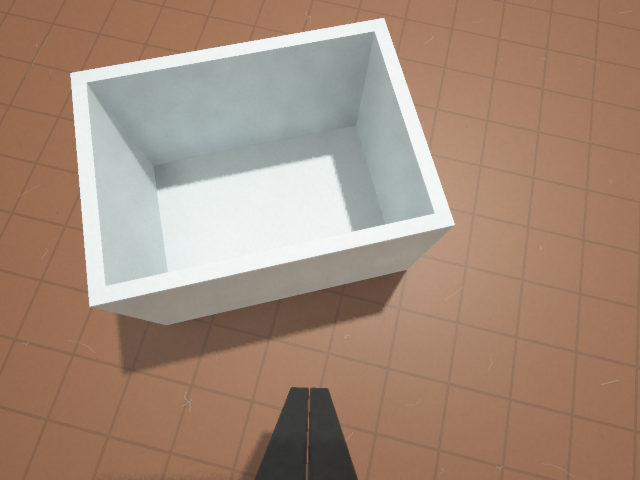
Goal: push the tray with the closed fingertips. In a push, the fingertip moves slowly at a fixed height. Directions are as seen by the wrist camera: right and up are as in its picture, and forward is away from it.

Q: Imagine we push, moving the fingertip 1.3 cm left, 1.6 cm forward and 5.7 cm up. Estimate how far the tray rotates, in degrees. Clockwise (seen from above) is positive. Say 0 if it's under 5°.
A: 0
